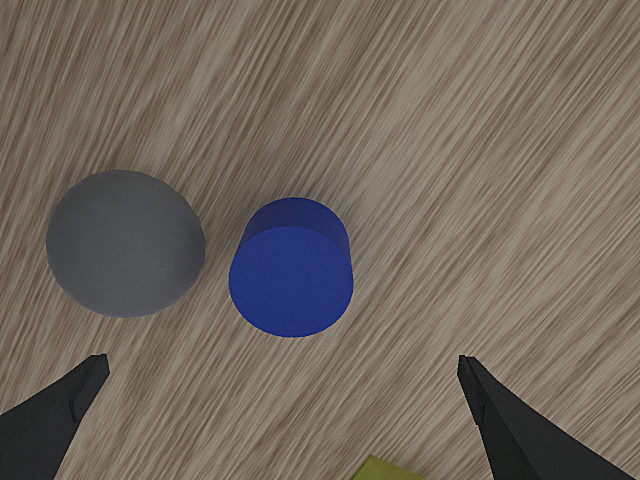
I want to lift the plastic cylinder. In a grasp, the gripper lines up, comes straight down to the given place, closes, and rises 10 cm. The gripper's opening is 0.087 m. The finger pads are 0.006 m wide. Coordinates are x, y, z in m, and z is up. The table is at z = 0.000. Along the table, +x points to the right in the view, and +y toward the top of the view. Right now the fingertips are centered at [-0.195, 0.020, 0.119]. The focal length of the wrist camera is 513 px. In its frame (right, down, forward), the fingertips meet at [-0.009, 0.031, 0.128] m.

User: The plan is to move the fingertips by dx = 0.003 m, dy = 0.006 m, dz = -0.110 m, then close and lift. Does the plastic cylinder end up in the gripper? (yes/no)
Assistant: no

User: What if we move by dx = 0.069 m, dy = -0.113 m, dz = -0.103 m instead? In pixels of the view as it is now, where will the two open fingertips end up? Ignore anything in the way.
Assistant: [351, 423] and [519, 424]

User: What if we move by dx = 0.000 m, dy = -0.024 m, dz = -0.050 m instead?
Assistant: [173, 333] and [416, 334]
